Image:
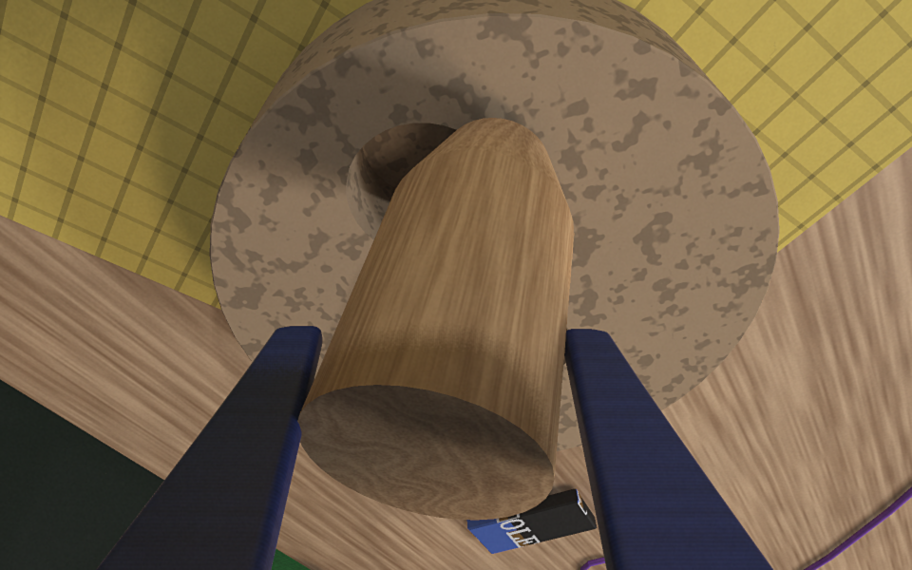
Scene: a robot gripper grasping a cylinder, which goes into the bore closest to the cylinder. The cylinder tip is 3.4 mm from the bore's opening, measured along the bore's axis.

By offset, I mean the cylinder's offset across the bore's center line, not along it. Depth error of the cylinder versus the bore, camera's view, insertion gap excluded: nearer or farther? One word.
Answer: nearer

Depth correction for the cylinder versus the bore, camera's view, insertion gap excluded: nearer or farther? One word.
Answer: farther

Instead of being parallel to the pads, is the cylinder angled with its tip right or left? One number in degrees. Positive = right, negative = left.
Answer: 11

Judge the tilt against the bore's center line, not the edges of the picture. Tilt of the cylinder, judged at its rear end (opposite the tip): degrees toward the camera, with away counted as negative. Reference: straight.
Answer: -6°

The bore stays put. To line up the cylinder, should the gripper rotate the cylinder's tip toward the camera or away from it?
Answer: Rotate the tip 6° away from the camera.

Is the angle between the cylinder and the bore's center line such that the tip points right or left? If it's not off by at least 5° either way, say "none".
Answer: right
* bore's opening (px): (424,195)
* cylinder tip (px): (495,165)
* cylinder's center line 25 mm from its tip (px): (470,270)
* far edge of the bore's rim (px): (428,257)
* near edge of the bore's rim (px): (419,122)
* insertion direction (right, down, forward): [-0.01, -0.63, 0.77]
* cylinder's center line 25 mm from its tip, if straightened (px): (506,257)
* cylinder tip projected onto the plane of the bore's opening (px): (494,156)
